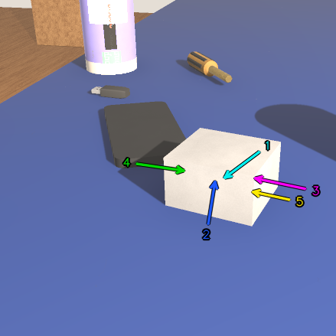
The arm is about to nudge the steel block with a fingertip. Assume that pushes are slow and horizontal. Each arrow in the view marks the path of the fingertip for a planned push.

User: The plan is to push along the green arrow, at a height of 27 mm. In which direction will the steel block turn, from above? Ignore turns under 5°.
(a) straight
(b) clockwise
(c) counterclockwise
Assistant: c
